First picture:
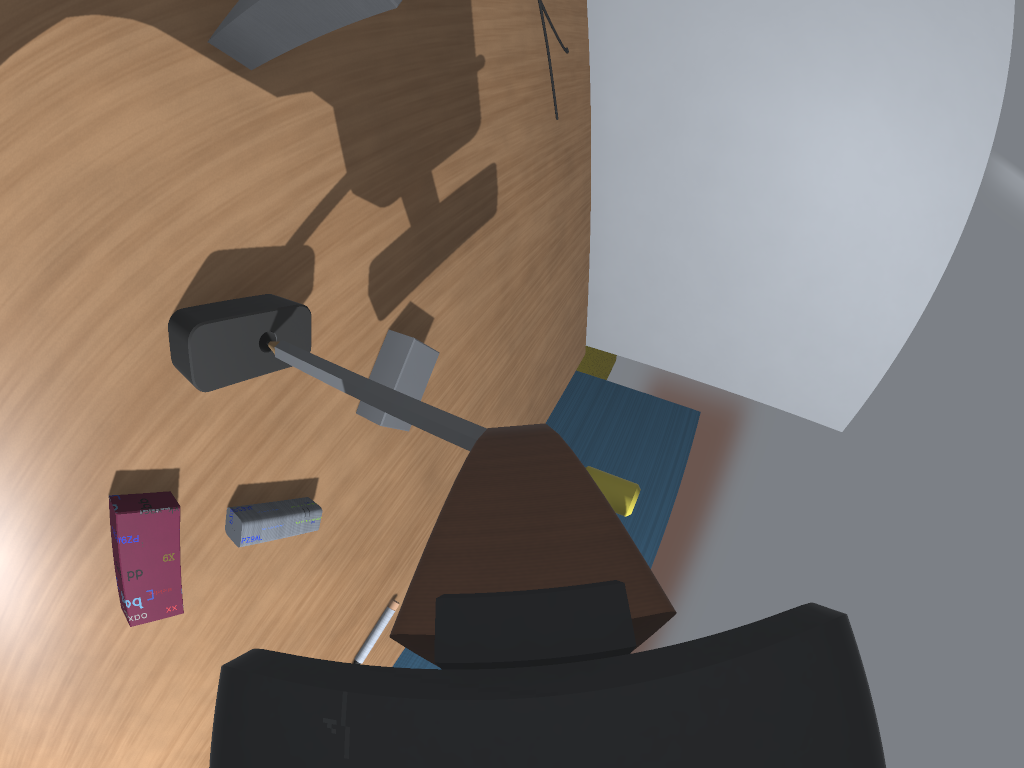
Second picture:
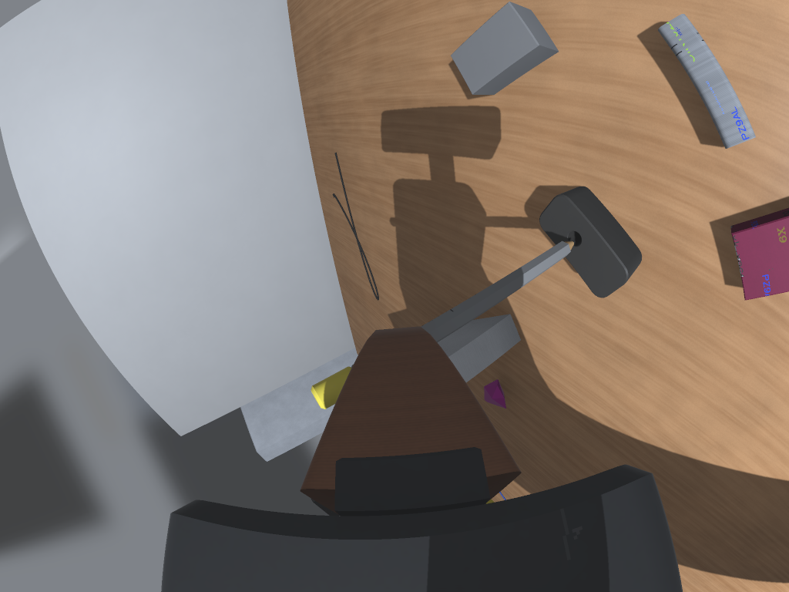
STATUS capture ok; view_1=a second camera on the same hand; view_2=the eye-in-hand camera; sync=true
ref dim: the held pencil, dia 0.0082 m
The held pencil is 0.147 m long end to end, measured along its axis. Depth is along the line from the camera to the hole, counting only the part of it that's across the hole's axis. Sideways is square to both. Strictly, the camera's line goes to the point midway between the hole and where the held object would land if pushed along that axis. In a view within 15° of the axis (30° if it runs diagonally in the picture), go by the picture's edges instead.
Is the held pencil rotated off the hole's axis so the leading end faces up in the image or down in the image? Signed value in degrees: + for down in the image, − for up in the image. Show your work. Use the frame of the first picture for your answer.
Leading end at [267, 342]
50 mm back along its center line: [341, 378]
If it were straight, that would be at [341, 379]
The difference has a component of 0.6 px up in the image
At about 3.03 px/mm, that's 0.6 / 3.03 = 0.2 mm
Its back end leans asin(0.2 / 50) = 0° that way
Answer: 0
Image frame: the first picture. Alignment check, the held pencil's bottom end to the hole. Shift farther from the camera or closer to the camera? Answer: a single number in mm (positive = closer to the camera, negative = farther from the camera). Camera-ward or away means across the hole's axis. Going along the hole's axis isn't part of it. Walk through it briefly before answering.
The first picture: leading end at [267, 342], hole at [268, 341]
The second picture: leading end at [574, 241], hole at [574, 238]
Let g be the gap along the axis, d the offset away from the first picture's camera, and s the offset downward in the first picture
s ≈ 0.5 mm
In the first picture it looks -0.2 mm out along the axis: 0.55 g + 0.83 d = -0.2
In the second picture it looks 0.7 mm out along the axis: 0.53 g - 0.35 d - 0.77 s = 0.7
Solving: g = 1.3 mm, d = -1.1 mm
Answer: -1.1
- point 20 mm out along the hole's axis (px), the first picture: [293, 354]
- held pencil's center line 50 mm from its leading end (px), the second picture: [523, 275]
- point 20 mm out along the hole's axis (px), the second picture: [557, 250]
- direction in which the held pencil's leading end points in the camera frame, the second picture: [0.82, -0.41, 0.40]
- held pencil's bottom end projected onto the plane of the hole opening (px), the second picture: [575, 240]
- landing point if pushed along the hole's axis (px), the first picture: [265, 341]
